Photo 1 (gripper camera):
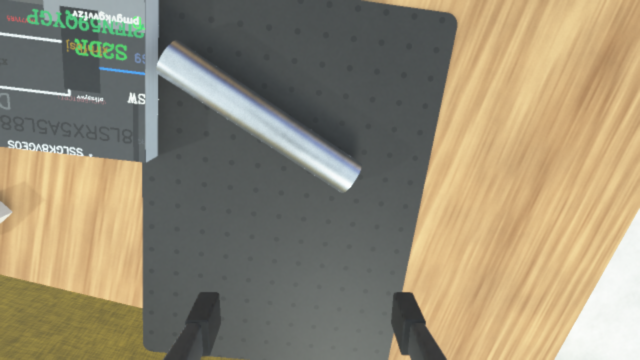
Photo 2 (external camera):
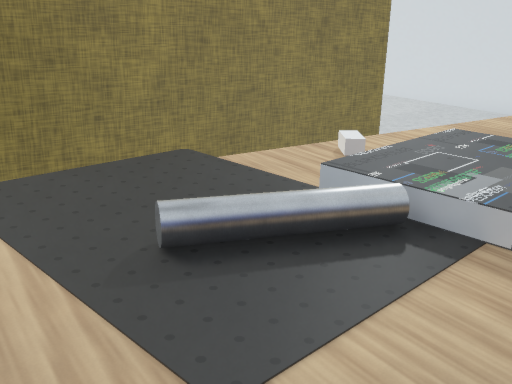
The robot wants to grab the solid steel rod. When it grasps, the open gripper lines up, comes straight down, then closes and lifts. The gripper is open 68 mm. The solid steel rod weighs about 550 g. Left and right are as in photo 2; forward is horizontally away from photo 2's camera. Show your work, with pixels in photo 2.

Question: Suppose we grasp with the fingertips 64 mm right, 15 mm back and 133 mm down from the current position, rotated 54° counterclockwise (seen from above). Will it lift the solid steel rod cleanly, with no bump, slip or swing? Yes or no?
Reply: Open fingertips: [270, 204] and [308, 248]
Their height above the table: 6 mm
Way in: clear.
The fingers overlap it by 19 mm from their tips.
Width at the pads: 25 mm
Once gripped, the pads press on it head-on.
Weight: about 550 g
Center of mass: [286, 213], 1 mm horizontally from the middle of where it's gripped
The pads can hold that.
Answer: Yes
